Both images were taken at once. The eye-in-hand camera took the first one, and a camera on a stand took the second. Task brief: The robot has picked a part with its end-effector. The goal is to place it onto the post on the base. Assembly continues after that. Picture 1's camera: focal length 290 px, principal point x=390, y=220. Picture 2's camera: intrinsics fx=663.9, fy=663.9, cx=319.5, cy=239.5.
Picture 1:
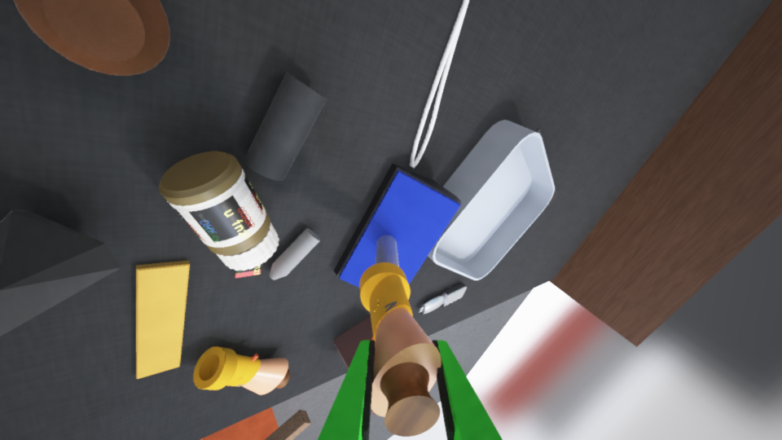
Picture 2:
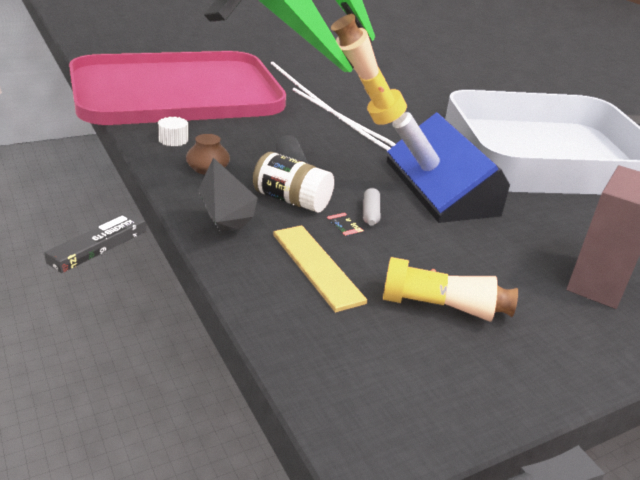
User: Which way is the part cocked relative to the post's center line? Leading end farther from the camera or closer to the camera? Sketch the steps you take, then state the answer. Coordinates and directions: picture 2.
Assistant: Leading end at x=389, y=113
50 mm back along its center line: x=359, y=55
If it were straight, that would be at x=355, y=61
The difference has a component of 2.4 px farther from the camera
At about 0.7 px/mm, that's 2.4 / 0.7 = 3.4 mm
Its tail end leans asin(3.4 / 50) = 4° that way, so its leading end points closer to the camera
So: Closer

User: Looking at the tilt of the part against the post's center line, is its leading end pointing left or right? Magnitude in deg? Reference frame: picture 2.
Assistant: Left, 6 deg

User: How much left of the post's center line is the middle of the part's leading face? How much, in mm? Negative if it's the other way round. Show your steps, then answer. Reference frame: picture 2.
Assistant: Leading end at x=389, y=113, post at x=400, y=118
Gap along the axis ≈ 7.7 mm
Pushed straight on, it lands at x=394, y=120
Its miss has a component of 5.9 px left
Scale that way ≈ 1.41 px/mm
Offset = 5.9 / 1.41 = 4.2 mm
So: +4.2
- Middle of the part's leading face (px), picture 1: x=383, y=283
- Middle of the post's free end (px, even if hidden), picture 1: x=387, y=281
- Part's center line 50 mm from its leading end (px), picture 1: x=398, y=352
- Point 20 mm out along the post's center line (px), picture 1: x=388, y=302
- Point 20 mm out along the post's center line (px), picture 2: x=387, y=98
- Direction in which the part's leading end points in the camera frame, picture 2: [0.47, 0.67, 0.58]
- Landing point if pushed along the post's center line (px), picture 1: x=383, y=275
